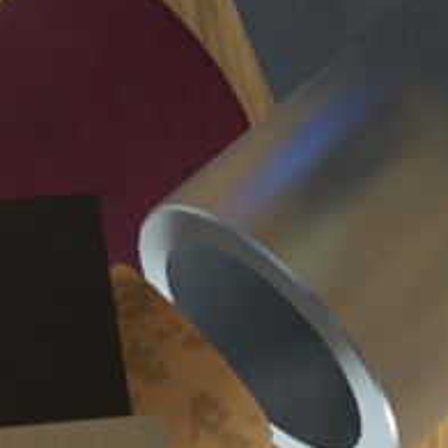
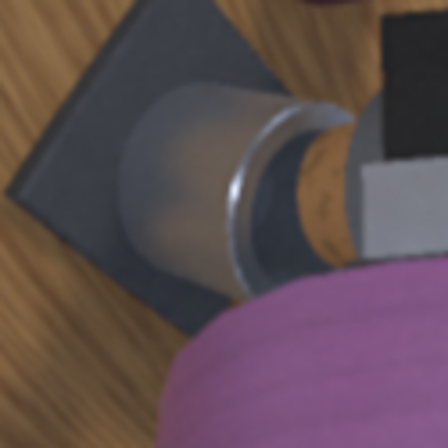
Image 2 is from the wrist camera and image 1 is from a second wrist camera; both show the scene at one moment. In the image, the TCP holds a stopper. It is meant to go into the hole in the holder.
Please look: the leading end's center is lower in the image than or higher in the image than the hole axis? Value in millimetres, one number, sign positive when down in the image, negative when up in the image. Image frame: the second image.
-4.1
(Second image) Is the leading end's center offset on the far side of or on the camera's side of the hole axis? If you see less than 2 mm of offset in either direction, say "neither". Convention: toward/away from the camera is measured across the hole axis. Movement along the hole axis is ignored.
Far side
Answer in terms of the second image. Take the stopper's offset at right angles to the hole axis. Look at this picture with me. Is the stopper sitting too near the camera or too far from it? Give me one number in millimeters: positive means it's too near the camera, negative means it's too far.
-3.8 mm
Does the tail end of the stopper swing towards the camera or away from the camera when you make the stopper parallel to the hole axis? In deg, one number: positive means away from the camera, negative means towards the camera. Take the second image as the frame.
3
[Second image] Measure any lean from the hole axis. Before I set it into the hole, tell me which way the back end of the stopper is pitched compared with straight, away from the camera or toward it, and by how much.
Toward the camera by 3°
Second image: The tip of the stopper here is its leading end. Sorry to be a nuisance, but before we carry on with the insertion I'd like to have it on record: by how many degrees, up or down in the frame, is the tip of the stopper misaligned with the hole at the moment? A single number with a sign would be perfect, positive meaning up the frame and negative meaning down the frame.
-12°
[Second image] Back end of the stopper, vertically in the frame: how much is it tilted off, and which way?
12°, up
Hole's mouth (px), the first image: (260, 350)
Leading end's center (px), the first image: (193, 351)
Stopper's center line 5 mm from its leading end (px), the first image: (160, 381)
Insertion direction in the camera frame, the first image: [0.71, -0.62, 0.33]
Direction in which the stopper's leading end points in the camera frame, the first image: [0.74, -0.66, 0.13]
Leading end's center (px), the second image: (348, 196)
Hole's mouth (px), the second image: (310, 210)
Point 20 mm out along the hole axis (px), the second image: (396, 232)
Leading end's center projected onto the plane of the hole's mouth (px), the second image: (328, 192)
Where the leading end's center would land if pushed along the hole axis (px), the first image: (224, 325)
